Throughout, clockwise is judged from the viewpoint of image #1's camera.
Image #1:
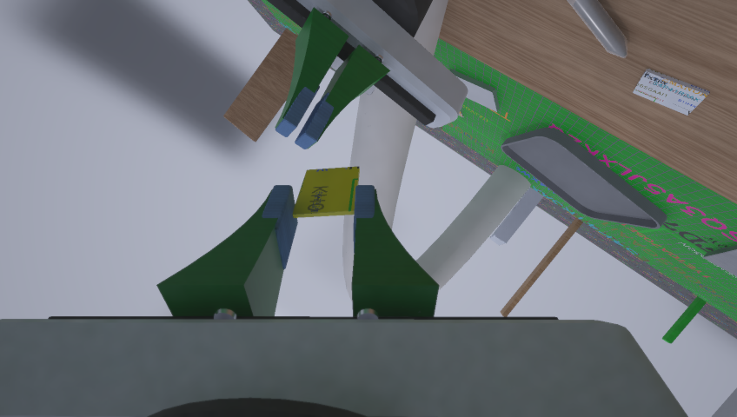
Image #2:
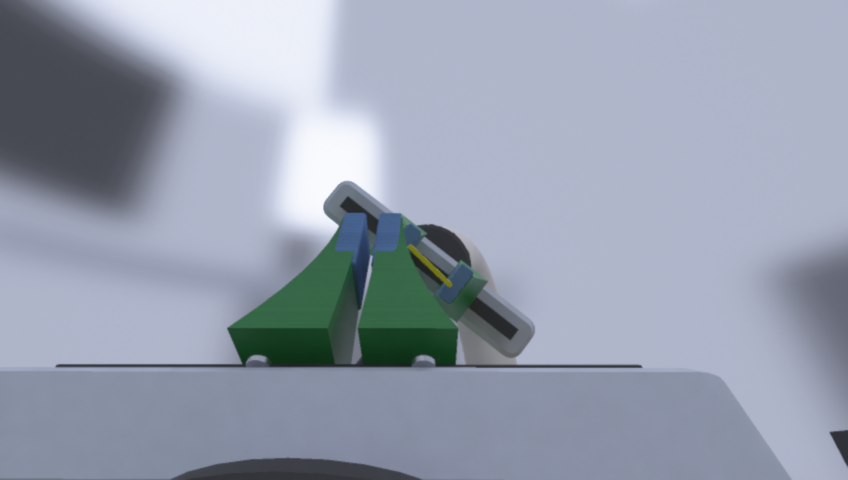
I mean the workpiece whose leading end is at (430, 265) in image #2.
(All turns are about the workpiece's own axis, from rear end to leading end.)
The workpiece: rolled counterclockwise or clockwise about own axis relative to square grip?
Counterclockwise

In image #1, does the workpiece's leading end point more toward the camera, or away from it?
Away

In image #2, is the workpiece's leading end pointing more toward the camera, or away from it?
Toward

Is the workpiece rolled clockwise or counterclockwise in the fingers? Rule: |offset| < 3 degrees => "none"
Counterclockwise
